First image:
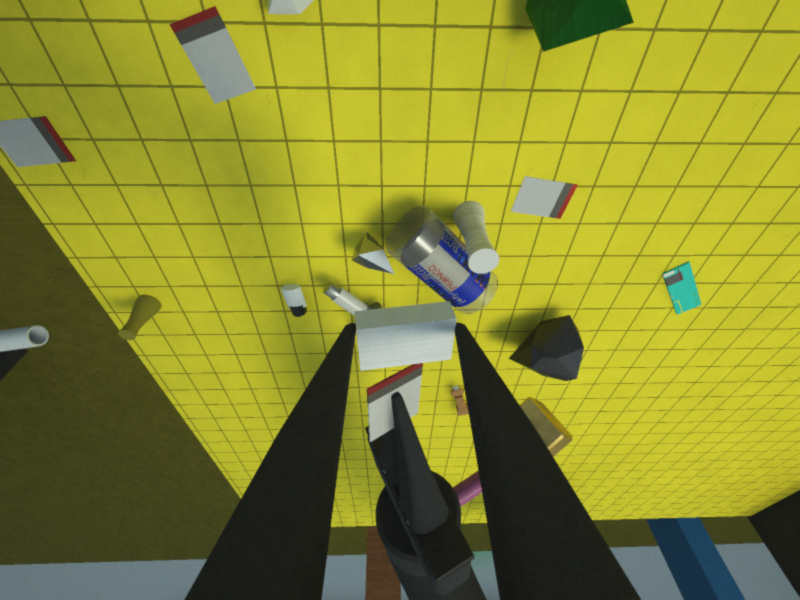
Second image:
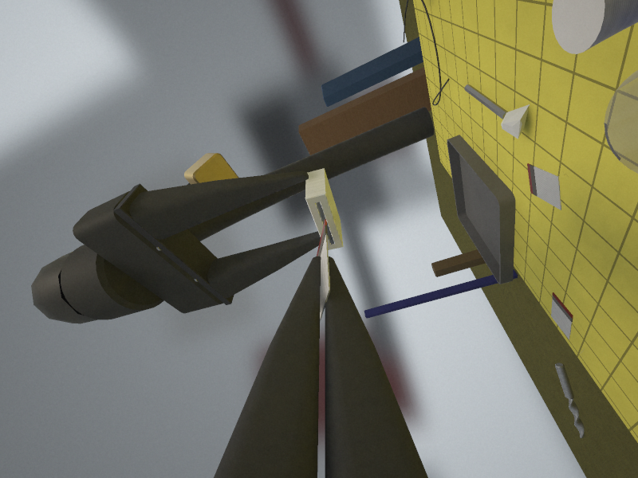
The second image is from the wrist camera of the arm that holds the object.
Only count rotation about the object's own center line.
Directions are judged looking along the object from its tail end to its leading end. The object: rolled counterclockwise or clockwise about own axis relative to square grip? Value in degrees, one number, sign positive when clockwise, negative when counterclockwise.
8

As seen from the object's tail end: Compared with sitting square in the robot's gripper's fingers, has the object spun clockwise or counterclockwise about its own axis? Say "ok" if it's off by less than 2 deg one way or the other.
clockwise

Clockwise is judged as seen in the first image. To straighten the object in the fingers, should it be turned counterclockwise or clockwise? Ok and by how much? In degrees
clockwise, 8 deg

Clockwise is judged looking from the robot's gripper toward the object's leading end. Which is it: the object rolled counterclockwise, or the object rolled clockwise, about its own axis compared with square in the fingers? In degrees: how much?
clockwise, 8 deg
